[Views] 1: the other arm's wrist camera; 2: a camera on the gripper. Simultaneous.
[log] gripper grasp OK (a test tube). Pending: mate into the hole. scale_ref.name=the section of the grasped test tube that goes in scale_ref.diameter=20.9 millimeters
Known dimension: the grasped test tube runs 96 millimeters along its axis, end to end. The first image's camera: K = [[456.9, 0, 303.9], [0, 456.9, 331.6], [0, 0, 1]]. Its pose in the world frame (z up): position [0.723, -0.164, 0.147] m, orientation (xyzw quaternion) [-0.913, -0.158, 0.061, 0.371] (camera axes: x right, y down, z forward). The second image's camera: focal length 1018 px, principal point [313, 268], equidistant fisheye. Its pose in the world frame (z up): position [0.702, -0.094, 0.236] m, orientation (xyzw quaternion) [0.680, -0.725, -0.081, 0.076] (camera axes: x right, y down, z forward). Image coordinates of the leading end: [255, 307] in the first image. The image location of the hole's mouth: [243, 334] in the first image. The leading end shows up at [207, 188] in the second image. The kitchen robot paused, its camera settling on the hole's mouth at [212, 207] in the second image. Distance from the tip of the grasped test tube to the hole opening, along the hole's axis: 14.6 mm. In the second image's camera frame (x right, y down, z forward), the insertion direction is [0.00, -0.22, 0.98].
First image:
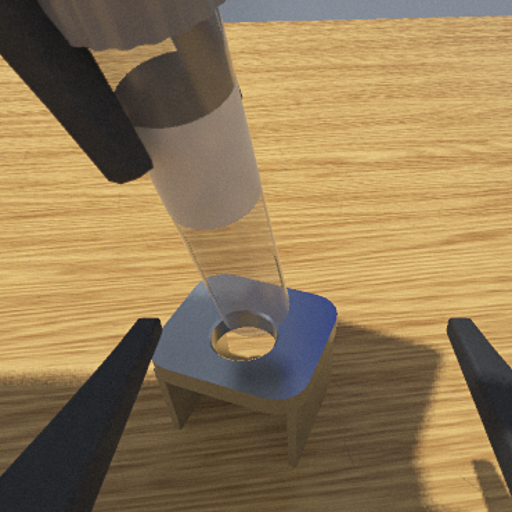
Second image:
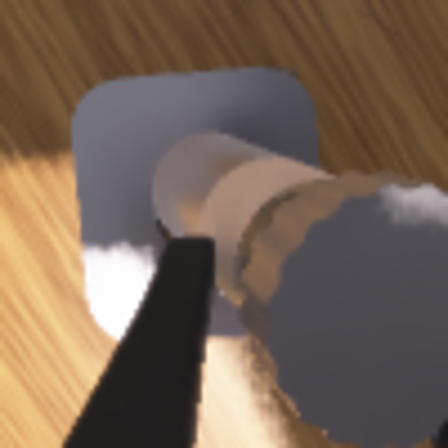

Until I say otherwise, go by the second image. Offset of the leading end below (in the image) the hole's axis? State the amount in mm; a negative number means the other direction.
-6.0

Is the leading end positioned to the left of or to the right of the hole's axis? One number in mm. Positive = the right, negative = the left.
+0.7

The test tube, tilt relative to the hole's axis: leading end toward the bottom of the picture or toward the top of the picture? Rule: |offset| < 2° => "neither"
neither

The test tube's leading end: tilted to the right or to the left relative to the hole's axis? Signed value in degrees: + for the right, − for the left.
-17

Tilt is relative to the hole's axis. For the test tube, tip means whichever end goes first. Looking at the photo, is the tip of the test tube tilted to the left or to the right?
To the left.

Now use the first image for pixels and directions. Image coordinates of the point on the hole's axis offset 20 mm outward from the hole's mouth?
[237, 287]

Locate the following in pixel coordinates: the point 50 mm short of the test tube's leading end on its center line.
[209, 182]

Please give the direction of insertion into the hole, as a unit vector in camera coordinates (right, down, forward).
[-0.01, 0.70, 0.72]

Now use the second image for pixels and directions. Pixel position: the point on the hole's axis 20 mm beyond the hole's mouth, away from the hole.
[201, 226]

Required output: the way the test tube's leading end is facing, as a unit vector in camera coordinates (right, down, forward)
[-0.29, -0.21, 0.94]

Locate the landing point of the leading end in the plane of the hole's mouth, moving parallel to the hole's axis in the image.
[215, 177]

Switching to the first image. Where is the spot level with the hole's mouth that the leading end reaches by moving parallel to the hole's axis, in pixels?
[258, 340]

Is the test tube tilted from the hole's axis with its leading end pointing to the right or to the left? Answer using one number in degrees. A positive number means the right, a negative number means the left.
+8

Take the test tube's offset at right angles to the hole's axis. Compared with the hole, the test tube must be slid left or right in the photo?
Left

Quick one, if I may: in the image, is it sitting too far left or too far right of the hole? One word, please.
right

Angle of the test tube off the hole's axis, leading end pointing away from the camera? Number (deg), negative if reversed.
+14

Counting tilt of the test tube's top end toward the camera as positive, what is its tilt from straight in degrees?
14°
